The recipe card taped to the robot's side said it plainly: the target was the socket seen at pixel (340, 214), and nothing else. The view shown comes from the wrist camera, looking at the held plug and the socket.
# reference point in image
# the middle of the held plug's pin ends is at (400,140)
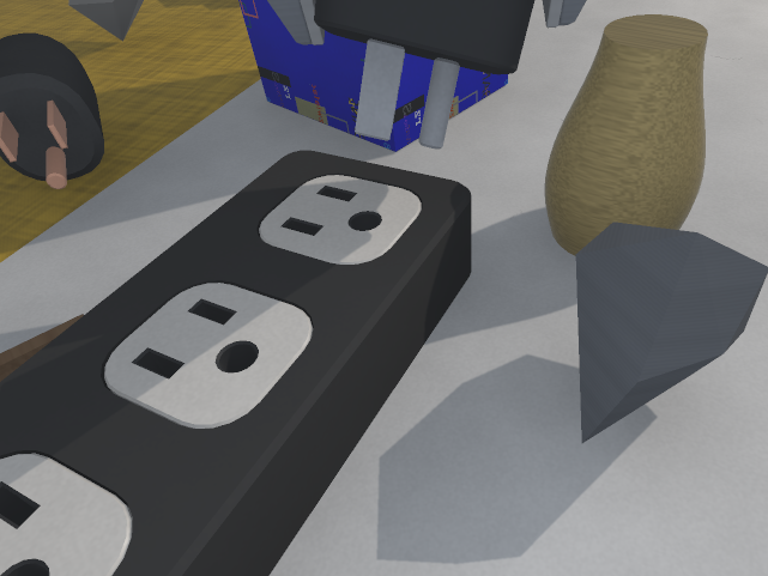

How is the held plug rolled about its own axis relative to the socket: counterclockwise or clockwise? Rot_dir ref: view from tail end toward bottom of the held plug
Counterclockwise

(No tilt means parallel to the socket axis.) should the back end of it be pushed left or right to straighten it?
left

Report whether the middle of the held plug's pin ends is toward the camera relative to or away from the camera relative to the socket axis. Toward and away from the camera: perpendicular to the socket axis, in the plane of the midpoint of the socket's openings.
Away

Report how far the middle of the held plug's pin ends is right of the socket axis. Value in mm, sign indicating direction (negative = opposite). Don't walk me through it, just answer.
+14.0

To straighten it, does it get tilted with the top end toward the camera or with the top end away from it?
Top toward
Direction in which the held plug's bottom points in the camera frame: [-0.21, 0.87, 0.45]
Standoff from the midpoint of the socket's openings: 12.0 mm
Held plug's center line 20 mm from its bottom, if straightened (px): (388,22)
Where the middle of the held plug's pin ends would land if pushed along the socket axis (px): (406,195)
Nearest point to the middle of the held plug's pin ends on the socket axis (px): (328,159)
